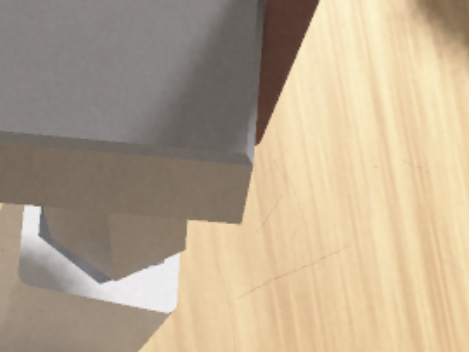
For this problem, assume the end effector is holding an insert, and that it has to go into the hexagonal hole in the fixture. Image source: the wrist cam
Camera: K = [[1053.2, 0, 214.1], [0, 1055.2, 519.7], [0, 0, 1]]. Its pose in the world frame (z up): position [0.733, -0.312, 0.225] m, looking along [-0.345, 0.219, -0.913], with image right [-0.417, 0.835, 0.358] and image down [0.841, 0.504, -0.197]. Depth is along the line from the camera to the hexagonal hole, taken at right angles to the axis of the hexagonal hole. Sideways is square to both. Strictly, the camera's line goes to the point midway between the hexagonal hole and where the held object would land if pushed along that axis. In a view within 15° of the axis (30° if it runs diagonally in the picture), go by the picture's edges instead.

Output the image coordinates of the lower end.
x=121, y=206

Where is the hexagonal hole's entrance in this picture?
x=105, y=215

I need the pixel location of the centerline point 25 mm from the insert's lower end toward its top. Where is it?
x=116, y=147

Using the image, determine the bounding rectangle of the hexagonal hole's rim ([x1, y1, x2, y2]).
[39, 151, 167, 281]

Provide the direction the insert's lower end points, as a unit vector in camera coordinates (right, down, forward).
[-0.05, 0.09, 0.99]

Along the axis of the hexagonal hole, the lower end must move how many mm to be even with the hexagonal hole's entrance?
11 mm

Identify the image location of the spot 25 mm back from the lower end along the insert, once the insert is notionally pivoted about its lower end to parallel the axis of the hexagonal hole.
x=163, y=136

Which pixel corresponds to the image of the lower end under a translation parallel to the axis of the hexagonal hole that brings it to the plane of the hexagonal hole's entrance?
x=106, y=232

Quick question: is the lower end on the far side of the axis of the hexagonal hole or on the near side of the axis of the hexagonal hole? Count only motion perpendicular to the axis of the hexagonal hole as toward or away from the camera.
near side

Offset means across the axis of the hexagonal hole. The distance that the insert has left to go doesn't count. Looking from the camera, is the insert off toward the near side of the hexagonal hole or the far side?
Near side

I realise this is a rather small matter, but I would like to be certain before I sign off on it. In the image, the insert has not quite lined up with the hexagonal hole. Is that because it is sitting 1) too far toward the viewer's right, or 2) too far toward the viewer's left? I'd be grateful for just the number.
1

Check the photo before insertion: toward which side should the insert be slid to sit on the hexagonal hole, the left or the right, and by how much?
The left, 2 mm

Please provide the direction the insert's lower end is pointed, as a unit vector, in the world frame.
[-0.24, 0.22, -0.94]

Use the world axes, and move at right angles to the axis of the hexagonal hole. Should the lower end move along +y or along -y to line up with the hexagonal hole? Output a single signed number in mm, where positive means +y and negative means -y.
-2

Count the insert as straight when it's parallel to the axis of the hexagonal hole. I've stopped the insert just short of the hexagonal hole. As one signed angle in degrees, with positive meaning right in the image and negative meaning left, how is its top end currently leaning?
-13°

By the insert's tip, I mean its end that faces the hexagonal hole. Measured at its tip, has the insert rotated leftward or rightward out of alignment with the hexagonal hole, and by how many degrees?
Rightward, 13°

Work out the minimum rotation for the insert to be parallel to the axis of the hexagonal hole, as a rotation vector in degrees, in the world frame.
[-13, -14, 0]

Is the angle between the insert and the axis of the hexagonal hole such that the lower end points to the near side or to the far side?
far side

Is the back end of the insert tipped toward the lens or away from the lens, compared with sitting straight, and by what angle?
Toward the lens, 14°

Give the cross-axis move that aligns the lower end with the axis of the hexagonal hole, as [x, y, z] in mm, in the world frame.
[-3.1, -1.9, 0.0]

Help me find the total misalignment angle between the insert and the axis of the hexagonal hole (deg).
19
